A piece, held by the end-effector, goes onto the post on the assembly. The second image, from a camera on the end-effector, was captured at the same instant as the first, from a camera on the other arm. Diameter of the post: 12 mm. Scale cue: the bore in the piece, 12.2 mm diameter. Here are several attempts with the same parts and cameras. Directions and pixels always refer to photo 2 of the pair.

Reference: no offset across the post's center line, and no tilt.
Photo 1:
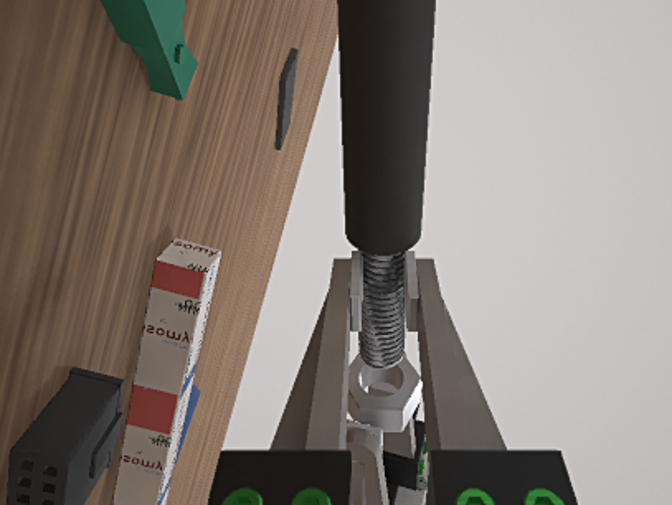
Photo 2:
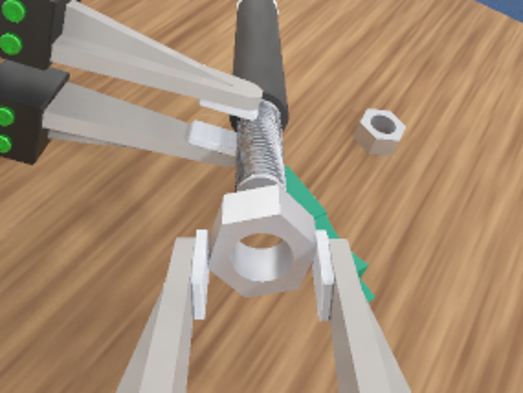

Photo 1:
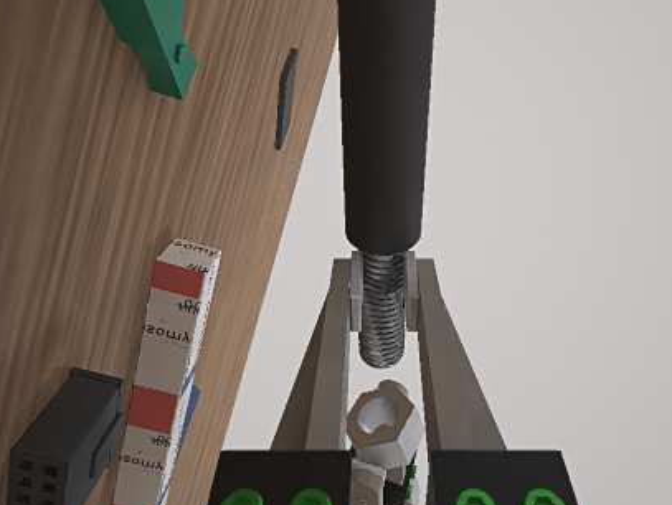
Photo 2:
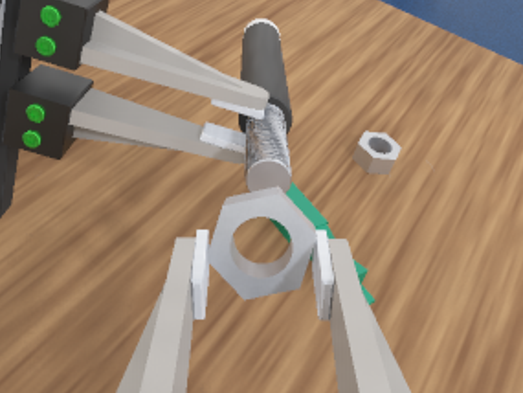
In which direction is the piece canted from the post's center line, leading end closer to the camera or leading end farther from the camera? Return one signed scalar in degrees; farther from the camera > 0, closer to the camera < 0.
20
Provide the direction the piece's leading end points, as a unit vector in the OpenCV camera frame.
[0.03, -0.13, 0.99]

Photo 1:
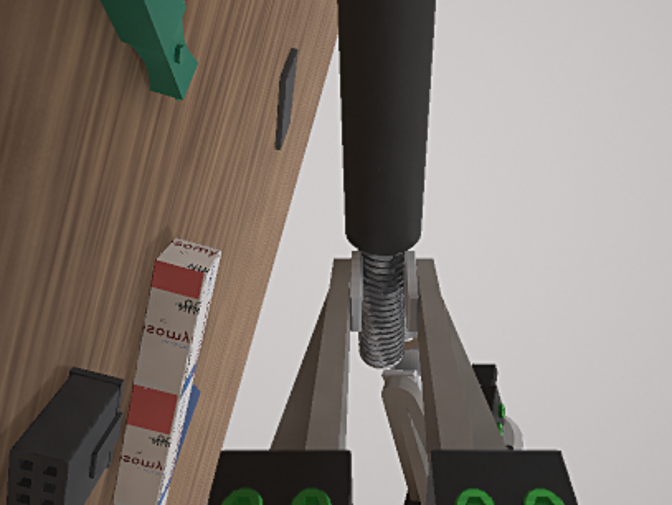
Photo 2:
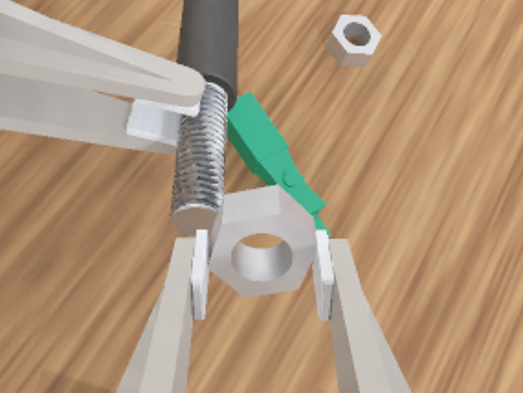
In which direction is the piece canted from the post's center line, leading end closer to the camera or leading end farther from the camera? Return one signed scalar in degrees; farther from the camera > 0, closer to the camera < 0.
18
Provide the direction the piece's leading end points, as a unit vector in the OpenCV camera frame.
[0.00, -0.54, 0.84]
